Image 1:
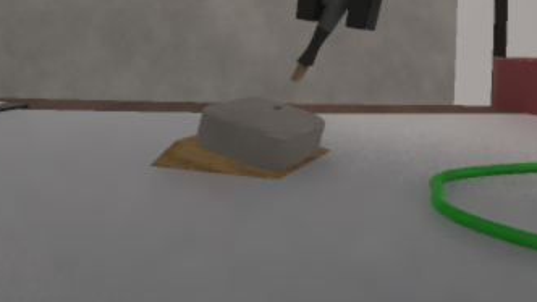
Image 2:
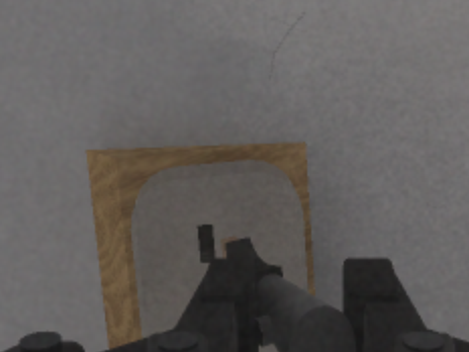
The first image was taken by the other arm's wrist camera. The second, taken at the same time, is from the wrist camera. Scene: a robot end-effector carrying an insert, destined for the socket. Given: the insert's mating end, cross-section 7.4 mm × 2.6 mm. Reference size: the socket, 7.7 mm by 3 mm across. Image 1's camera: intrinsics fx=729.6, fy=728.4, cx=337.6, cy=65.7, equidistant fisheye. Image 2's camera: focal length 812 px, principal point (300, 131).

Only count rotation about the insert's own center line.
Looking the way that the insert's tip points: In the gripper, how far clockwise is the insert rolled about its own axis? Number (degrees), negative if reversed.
-7

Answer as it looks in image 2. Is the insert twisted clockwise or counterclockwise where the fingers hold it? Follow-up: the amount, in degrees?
counterclockwise, 7°
